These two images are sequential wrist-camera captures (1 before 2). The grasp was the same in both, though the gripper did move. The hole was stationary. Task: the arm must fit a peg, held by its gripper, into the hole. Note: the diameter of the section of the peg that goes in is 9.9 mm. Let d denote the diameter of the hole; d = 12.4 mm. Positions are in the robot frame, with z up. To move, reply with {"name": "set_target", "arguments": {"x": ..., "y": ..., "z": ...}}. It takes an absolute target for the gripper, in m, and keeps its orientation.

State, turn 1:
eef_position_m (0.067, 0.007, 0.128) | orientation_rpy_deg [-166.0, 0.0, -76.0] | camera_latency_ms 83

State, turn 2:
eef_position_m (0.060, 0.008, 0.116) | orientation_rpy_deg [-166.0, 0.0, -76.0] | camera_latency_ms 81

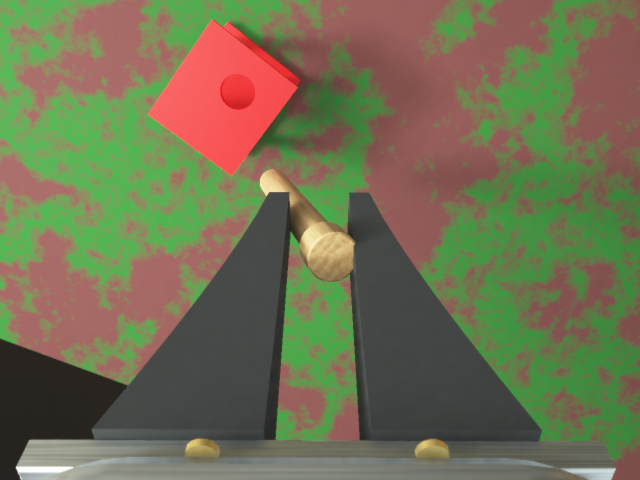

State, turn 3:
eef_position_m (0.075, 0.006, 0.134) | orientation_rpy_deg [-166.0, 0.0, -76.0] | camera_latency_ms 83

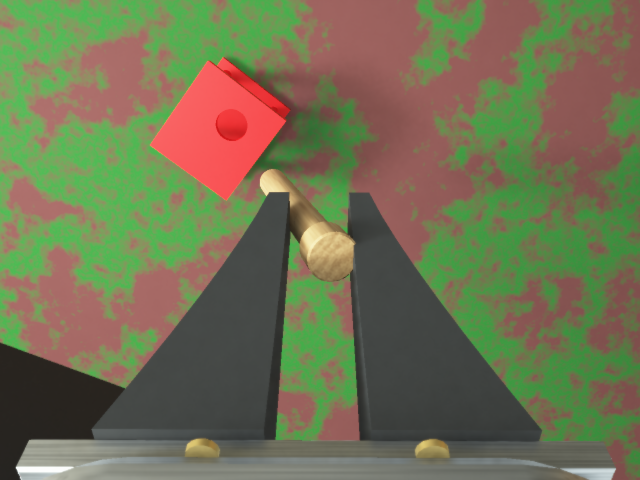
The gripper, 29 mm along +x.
{"name": "set_target", "arguments": {"x": 0.104, "y": 0.006, "z": 0.134}}

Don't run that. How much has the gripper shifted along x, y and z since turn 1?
(0.008, -0.001, 0.006)

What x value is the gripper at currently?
0.075
